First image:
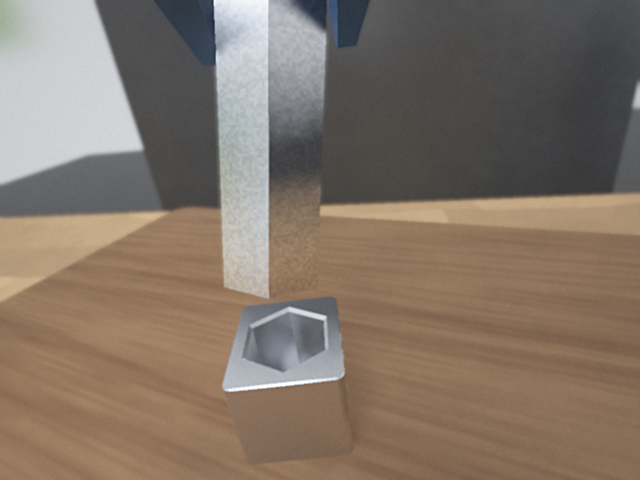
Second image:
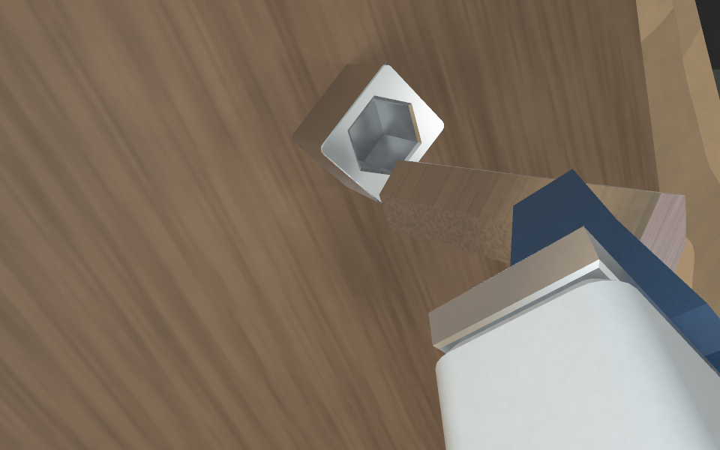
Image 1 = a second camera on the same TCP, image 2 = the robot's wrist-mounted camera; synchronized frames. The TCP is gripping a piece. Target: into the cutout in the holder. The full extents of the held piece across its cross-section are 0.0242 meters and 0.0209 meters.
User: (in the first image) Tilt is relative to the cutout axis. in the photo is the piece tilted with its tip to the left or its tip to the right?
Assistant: left
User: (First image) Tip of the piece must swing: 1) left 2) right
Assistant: 2
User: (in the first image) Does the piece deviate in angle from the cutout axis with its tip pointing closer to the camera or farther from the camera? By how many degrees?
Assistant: closer, 10°
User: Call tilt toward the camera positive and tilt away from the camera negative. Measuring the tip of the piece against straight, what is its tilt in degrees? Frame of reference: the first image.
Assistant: +10°
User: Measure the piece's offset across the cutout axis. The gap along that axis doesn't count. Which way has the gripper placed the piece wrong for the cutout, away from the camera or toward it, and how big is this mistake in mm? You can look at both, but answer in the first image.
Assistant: Toward the camera, 16.0 mm.
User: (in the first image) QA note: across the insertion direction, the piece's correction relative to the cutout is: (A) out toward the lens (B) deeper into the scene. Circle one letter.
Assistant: B
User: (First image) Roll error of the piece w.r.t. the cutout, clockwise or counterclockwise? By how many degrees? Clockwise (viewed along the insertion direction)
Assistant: counterclockwise, 1°
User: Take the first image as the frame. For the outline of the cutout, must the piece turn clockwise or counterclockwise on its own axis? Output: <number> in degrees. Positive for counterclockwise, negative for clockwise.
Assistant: -1
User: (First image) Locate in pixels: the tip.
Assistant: [273, 278]
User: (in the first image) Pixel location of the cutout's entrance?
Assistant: [286, 336]
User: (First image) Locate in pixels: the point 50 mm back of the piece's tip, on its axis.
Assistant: [273, 50]
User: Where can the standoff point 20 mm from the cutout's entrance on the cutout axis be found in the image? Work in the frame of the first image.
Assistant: [275, 283]
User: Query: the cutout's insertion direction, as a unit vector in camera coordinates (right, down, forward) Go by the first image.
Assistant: [0.12, 0.89, 0.44]
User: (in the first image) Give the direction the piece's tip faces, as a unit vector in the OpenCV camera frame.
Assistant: [-0.03, 0.97, 0.25]
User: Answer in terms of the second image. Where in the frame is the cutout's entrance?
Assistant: [385, 137]
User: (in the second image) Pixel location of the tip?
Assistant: [408, 195]
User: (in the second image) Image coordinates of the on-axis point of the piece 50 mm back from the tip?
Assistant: [560, 226]
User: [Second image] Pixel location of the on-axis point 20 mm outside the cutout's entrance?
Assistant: [414, 144]
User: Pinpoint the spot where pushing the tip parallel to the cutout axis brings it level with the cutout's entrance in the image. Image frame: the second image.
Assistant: [364, 177]
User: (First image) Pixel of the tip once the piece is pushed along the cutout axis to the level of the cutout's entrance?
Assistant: [293, 373]
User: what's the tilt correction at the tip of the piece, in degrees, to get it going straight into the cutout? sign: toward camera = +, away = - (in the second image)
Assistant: -13°
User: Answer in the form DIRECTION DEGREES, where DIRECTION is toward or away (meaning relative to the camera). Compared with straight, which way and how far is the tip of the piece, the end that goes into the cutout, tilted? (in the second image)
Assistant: toward 13
